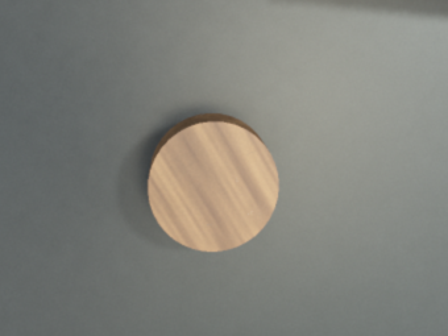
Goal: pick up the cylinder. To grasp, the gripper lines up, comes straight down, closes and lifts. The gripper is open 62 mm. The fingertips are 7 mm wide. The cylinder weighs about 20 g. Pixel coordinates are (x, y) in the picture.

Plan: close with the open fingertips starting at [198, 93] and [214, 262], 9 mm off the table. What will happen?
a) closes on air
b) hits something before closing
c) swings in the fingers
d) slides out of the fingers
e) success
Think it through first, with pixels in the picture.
Way in: clear.
The fingers overlap it by 12 mm from their tips.
Width at the pads: 45 mm
Once gripped, the pads press on it head-on.
Weight: about 20 g
Center of mass: [211, 182], 2 mm horizontally from the middle of where it's gripped
The pads can hold that.
Answer: e
